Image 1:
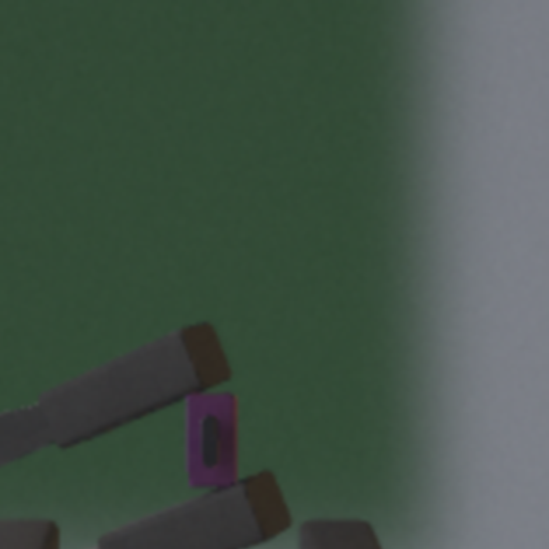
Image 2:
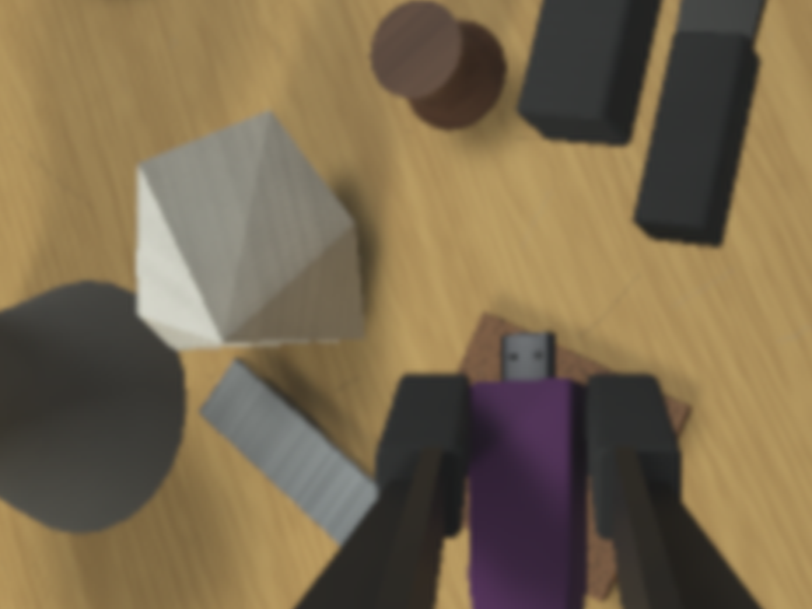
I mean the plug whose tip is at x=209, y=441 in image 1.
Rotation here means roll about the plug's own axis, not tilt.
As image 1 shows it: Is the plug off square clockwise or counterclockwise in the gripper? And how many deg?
21° clockwise

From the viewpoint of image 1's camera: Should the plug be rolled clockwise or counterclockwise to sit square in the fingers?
counterclockwise

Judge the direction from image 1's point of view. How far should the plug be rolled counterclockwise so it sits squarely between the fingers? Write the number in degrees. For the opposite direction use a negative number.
21
